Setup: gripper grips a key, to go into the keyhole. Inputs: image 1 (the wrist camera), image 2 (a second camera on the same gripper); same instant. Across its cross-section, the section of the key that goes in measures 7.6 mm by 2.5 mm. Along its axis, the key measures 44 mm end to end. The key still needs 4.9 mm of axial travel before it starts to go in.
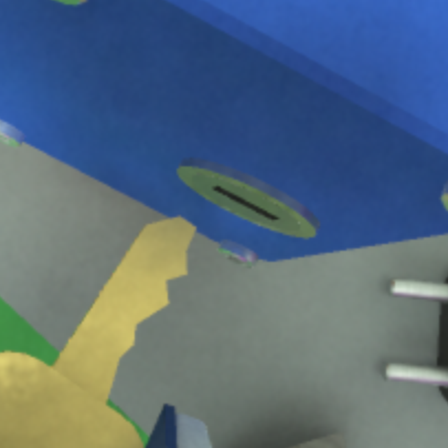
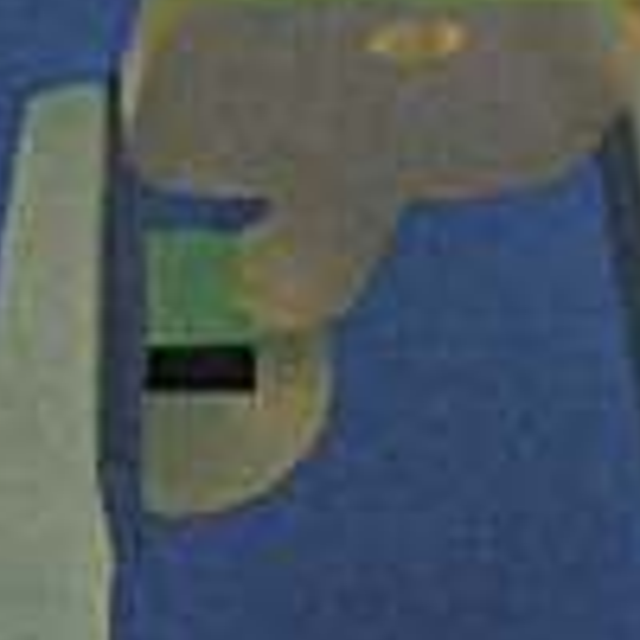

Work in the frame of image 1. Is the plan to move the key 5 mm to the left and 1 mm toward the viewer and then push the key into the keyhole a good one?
Not yet. That move goes the wrong way. Tilt the key's rear end 7° to the right, pivoting on its leading end. Roll it 3° clockwise, as seen from its rear end. Shift the key 5 mm to the right and 1 mm toward the viewer. Then guide it straight in.
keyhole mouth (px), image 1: [245, 203]
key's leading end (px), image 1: [186, 223]
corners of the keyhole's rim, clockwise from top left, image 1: [211, 188], [217, 185], [280, 218], [272, 220]
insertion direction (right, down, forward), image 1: [0.43, -0.87, 0.24]
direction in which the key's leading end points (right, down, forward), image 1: [0.54, -0.80, 0.25]
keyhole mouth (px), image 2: [185, 368]
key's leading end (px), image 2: [270, 309]
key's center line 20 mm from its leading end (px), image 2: [332, 178]
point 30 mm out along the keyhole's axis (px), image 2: [183, 175]
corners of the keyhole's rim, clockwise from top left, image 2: [115, 344], [254, 343], [254, 392], [115, 394]
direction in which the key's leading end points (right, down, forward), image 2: [-0.22, 0.44, 0.87]
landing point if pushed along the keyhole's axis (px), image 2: [268, 336]
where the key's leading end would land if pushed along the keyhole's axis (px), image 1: [204, 185]
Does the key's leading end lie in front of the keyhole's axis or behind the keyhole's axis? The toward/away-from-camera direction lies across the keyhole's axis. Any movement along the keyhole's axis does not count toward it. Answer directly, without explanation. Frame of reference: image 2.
behind
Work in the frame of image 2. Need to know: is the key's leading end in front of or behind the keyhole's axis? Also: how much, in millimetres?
behind, 2 mm
